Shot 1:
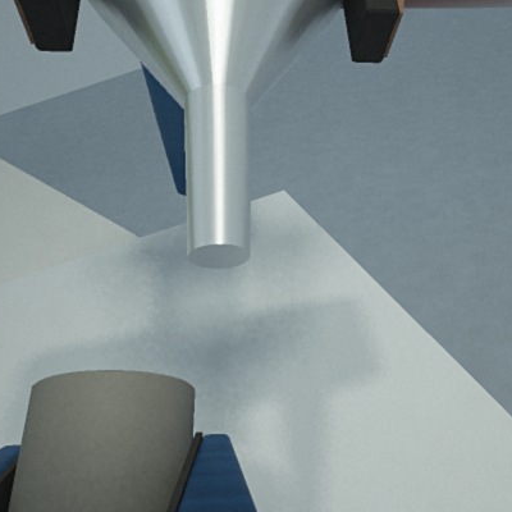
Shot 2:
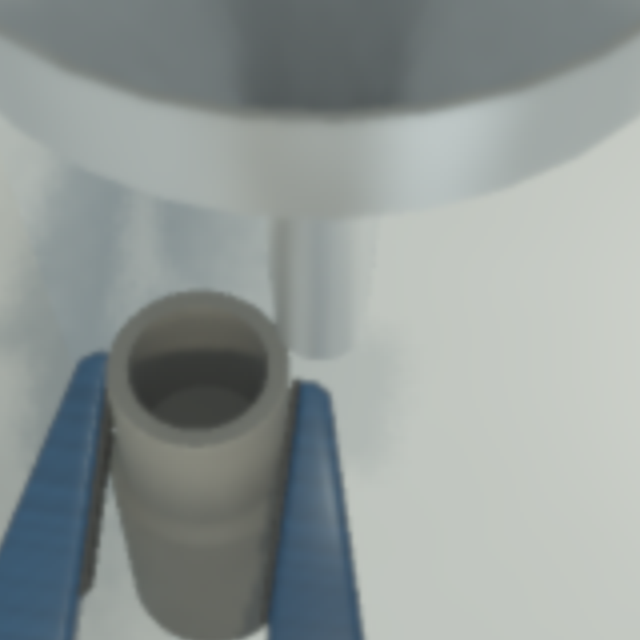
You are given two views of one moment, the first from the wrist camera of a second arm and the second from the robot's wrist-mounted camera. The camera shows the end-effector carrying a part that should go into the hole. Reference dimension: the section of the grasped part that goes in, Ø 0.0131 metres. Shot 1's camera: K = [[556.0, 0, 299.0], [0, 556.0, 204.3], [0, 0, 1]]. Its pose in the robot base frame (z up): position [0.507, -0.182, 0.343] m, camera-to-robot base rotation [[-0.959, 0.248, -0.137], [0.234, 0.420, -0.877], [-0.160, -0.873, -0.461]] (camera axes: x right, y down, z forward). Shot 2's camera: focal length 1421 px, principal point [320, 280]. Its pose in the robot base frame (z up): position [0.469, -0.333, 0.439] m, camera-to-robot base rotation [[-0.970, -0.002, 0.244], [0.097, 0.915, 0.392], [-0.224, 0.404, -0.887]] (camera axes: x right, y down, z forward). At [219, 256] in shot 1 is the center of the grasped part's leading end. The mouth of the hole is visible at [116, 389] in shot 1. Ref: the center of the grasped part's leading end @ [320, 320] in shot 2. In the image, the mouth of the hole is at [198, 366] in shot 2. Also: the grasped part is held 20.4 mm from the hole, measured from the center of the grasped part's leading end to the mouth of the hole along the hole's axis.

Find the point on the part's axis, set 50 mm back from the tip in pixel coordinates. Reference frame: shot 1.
[217, 39]

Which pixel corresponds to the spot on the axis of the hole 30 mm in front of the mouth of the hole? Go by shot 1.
[135, 219]

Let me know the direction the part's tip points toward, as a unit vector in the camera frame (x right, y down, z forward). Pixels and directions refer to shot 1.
[0.08, 0.88, -0.47]

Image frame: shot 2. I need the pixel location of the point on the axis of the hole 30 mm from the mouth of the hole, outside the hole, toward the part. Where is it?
[187, 237]

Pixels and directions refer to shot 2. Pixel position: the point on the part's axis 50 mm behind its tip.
[320, 39]

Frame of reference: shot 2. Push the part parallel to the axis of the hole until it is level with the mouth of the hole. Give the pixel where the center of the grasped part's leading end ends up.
[315, 401]

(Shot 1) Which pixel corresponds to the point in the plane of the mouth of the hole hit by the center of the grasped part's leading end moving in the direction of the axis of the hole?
[216, 379]

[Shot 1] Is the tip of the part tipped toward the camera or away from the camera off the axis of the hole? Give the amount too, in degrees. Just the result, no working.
Away, 1.6 deg

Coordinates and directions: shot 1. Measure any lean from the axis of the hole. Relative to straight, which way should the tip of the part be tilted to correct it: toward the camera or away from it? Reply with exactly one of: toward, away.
toward

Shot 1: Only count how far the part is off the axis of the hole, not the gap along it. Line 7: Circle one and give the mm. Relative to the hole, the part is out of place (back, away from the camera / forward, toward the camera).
Forward, toward the camera, 6.3 mm

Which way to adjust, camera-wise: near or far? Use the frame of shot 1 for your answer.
Far.

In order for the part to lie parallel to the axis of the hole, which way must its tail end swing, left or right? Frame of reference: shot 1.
Right

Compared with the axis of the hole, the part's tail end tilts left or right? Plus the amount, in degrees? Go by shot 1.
Left, 2.0 deg

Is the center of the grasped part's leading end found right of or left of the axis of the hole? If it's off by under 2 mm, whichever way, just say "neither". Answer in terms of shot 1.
Right

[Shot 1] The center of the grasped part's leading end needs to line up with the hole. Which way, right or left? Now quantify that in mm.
Left, 14.7 mm

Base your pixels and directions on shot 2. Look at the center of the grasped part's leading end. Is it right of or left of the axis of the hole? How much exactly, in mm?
Right, 15.0 mm

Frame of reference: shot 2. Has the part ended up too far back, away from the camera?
No

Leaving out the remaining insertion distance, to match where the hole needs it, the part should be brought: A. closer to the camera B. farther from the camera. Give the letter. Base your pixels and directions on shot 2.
B
